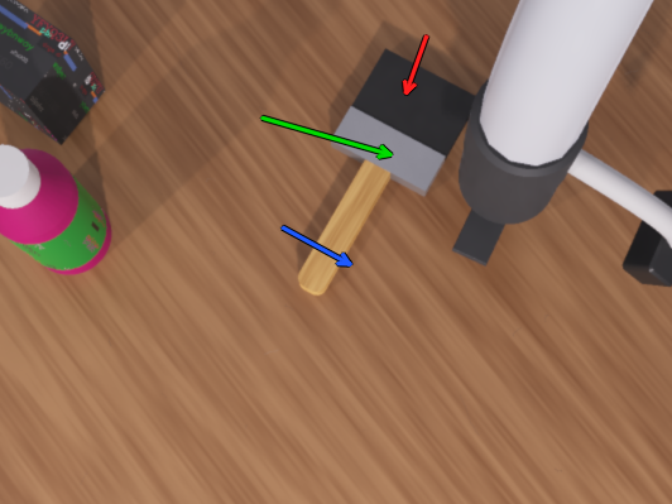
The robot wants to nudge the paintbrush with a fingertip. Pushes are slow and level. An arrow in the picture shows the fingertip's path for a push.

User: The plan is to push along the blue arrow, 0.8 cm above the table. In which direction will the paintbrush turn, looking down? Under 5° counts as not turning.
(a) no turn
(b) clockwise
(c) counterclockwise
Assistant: c
